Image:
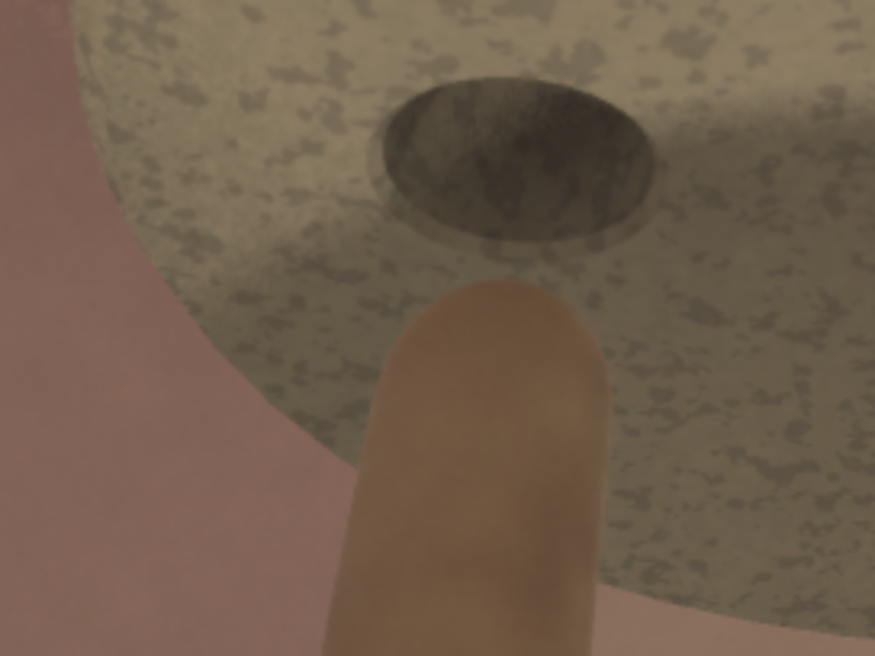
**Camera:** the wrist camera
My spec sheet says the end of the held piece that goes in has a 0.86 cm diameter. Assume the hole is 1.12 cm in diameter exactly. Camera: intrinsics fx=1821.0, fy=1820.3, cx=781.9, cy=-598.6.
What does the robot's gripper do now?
It's lined up and straight, so push it straight in.

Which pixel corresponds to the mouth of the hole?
(517, 173)

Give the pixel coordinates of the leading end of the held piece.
(509, 299)

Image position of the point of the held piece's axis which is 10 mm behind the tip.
(467, 586)

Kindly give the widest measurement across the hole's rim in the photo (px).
275 px

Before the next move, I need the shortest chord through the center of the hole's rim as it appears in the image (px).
167 px

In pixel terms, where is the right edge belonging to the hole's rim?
(653, 190)

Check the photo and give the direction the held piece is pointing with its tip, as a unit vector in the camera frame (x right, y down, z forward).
[0.01, -0.54, 0.84]

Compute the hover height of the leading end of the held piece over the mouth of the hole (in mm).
6 mm

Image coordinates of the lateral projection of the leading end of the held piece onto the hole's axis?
(495, 311)

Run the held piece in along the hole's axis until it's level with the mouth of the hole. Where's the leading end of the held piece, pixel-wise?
(530, 162)

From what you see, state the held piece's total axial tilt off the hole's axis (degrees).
0°
